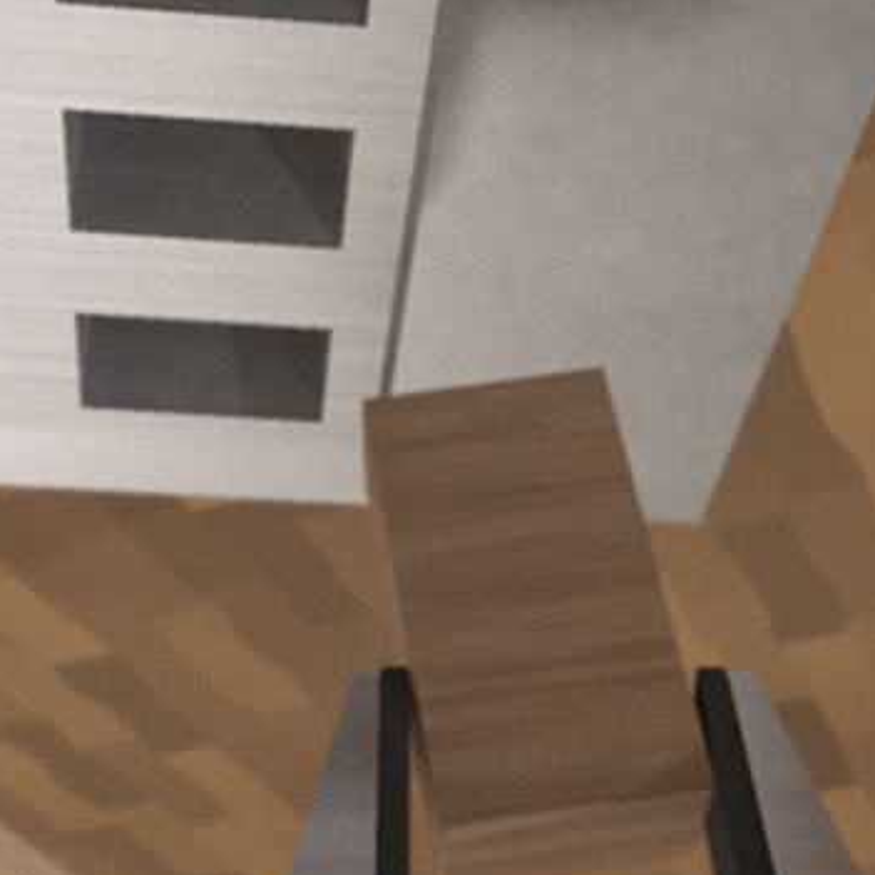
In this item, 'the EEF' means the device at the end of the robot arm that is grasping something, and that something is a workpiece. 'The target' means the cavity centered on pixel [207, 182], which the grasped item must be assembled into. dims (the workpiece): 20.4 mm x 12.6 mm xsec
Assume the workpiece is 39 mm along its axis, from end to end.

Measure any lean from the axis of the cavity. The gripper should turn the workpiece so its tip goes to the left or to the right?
So the tip goes to the right.
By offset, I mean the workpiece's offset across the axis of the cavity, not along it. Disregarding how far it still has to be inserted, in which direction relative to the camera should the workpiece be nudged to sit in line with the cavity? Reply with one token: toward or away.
toward
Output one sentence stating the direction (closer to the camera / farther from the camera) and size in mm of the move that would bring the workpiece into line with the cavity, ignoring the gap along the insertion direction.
Move it 22.6 mm closer to the camera.
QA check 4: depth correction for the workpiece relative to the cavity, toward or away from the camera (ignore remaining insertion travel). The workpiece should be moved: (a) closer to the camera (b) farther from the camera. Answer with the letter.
a
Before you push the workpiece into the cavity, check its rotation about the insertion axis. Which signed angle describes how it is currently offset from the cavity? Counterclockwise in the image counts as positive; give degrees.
+5.9°
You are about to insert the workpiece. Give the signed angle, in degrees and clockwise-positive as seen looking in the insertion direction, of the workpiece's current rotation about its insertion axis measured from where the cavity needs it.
-5.9°
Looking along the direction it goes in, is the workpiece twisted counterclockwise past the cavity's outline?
Yes.
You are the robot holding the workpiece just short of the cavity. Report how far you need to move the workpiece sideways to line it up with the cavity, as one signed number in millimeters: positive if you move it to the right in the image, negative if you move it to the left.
-22.5 mm
